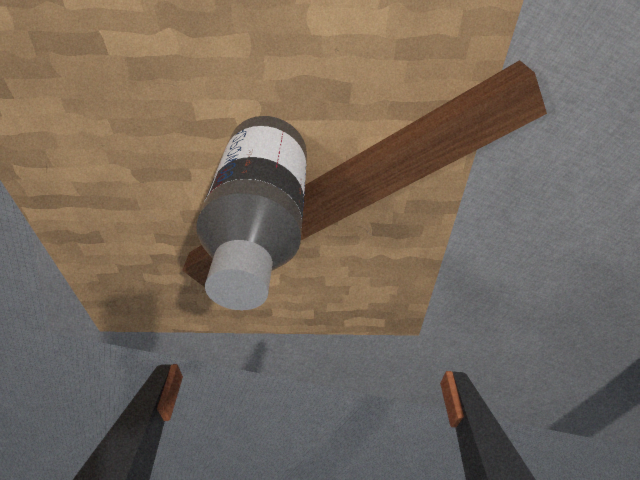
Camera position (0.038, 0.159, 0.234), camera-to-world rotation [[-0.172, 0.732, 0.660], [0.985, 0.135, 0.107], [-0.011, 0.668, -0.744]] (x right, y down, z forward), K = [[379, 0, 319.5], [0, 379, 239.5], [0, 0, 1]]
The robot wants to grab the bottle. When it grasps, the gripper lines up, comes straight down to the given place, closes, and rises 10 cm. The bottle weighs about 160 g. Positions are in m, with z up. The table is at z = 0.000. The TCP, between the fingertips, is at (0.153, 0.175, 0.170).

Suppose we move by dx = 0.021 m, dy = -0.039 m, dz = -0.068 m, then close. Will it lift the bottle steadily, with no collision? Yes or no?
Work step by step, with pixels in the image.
Open fingertips: (141, 254) and (317, 259)
Their height above the table: 0.102 m
Way in: clear.
The fingers overlap it by 0.021 m from their tips.
Width at the pads: 0.029 m
Once gripped, the pads press on it about 20° from head-on.
Weight: about 160 g
Center of mass: (258, 197), 0.000 m horizontally from the middle of where it's gripped
The pads can hold that.
Answer: Yes

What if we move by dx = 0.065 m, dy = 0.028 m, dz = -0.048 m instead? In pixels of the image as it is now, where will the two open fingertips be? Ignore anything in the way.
(267, 353) and (424, 357)

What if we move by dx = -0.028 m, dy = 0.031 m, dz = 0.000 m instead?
(284, 330) and (581, 338)

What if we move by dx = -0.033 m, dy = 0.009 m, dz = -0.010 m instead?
(214, 285) and (506, 293)
